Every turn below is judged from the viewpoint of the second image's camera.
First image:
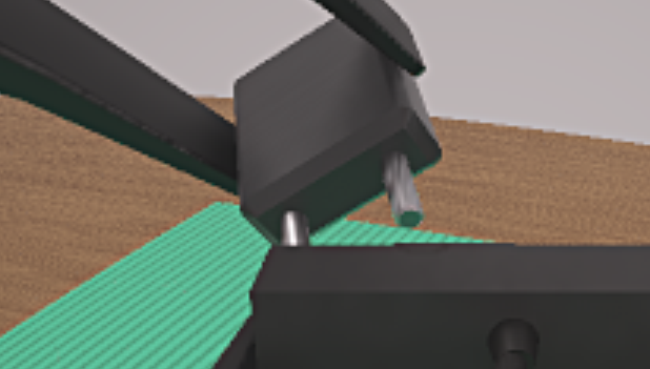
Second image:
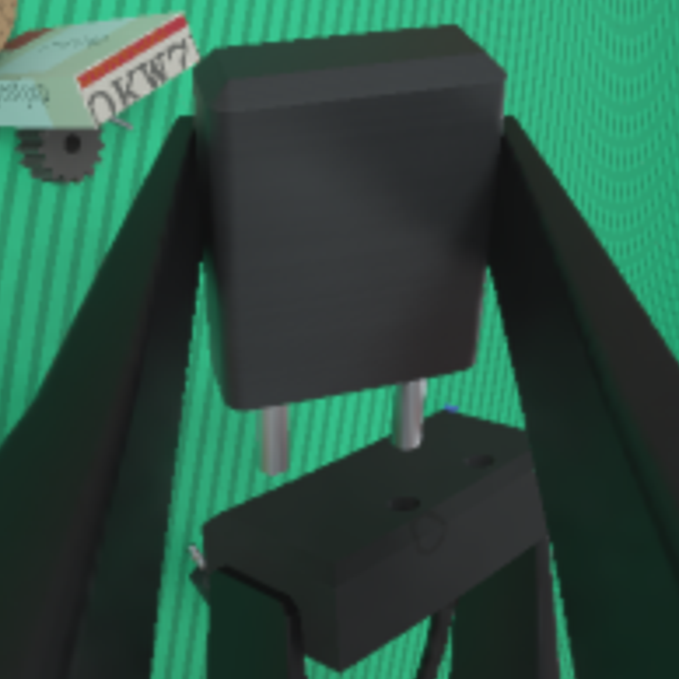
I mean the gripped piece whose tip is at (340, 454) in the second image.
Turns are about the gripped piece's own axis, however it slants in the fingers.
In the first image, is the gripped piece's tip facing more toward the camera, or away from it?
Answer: Toward
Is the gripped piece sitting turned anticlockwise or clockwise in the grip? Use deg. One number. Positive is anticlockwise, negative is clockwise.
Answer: +15
